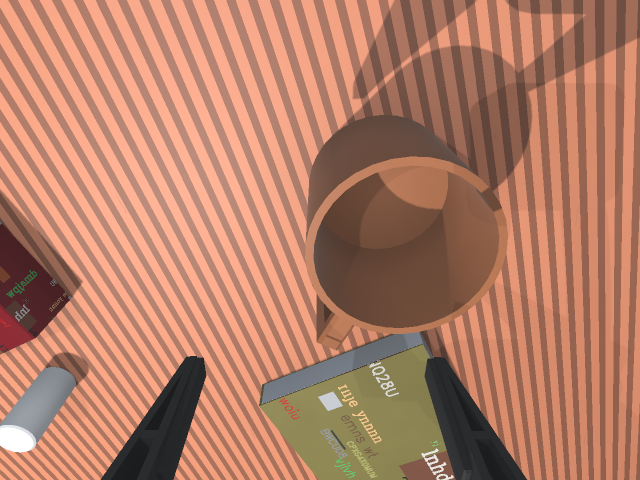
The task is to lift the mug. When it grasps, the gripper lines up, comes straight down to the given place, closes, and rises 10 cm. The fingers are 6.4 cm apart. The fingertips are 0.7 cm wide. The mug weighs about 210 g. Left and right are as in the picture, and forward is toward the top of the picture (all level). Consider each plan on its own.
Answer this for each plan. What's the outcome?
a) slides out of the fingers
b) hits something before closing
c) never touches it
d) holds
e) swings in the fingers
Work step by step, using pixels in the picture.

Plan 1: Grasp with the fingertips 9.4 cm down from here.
Open fingertips: [251, 226] and [381, 227]
Their height above the table: 4.6 cm
Way in: clear.
The fingers overlap it by 3.4 cm from their tips.
Width at the pads: 0.4 cm
Once gripped, the pads press on it head-on.
Weight: about 210 g
Center of mass: [382, 219], 3.7 cm horizontally from the middle of where it's gripped
The pads can hold that.
Answer: d

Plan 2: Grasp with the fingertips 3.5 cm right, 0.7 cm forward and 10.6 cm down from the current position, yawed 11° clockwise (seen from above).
Open fingertips: [323, 190] and [444, 215]
Their height above the table: 3.3 cm
Way in: a finger hits the mug at [321, 223].
Answer: b

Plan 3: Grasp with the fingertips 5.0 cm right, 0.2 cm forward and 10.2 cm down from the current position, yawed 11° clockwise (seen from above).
Open fingertips: [354, 204] and [475, 228]
Their height above the table: 3.8 cm
Way in: clear.
The fingers overlap it by 4.1 cm from their tips.
Width at the pads: 0.3 cm
Once gripped, the pads press on it head-on.
Weight: about 210 g
Center of mass: [382, 219], 4.2 cm horizontally from the middle of where it's gripped
The pads can hold that.
Answer: d
